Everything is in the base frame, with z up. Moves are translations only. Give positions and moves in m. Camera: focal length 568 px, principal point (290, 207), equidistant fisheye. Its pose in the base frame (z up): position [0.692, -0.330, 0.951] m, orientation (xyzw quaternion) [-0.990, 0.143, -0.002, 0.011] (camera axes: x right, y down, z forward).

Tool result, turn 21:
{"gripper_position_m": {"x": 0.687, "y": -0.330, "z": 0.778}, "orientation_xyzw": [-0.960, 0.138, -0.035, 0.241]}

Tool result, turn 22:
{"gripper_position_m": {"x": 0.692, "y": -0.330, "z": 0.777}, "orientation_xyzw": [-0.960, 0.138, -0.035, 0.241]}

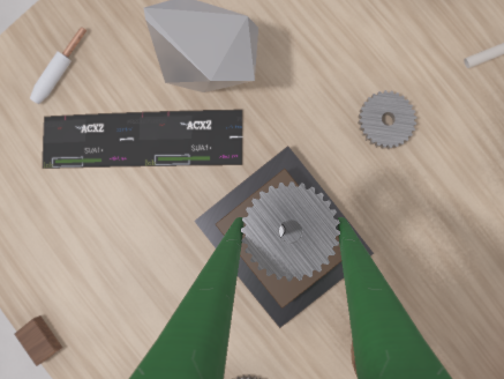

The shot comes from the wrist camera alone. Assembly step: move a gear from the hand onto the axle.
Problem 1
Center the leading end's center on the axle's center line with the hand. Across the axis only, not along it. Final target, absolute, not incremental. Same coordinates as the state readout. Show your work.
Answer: Now at {"x": 0.692, "y": -0.330, "z": 0.777}
Move by {"x": -0.006, "y": 0.001, "z": 0.000}
x: 0.692 - 0.006 = 0.686
y: -0.330 + 0.001 = -0.329
z: 0.777 + 0.000 = 0.777
Answer: {"x": 0.686, "y": -0.329, "z": 0.777}
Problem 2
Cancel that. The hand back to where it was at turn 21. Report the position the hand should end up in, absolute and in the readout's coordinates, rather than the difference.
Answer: {"x": 0.687, "y": -0.330, "z": 0.778}
